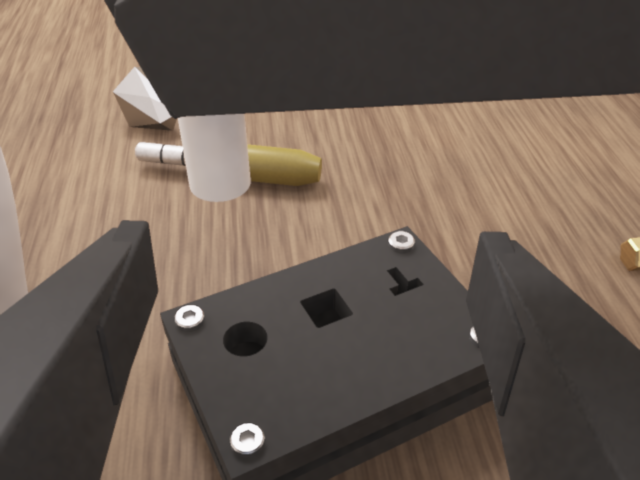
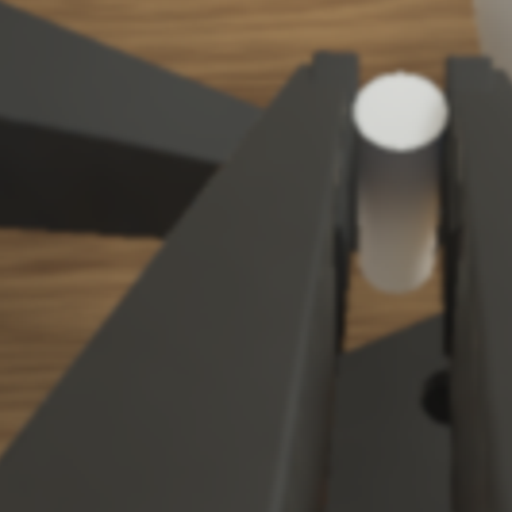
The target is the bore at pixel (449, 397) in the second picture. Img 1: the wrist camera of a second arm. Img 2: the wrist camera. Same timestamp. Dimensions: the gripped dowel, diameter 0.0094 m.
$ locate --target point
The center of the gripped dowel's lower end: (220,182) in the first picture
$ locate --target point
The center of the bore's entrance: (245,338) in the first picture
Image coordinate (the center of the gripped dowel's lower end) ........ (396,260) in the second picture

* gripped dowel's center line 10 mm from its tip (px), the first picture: (212,127)
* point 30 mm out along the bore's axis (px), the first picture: (233,238)
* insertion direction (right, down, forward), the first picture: [0.00, 0.72, 0.69]
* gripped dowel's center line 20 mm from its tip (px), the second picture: (398,179)
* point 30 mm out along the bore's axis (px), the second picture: (460,323)
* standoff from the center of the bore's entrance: 50.3 mm
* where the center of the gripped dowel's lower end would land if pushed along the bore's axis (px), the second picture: (392,398)
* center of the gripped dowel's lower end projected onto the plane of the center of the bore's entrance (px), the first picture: (245,374)
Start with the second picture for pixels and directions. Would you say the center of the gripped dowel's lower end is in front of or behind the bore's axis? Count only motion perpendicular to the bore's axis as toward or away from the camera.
in front
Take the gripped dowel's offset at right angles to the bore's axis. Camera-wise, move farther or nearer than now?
Farther
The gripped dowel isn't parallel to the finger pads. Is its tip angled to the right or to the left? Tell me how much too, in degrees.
0°
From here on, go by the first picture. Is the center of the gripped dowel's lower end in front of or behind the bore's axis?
in front
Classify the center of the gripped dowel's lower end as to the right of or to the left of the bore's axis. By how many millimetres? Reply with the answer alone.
1.0 mm left
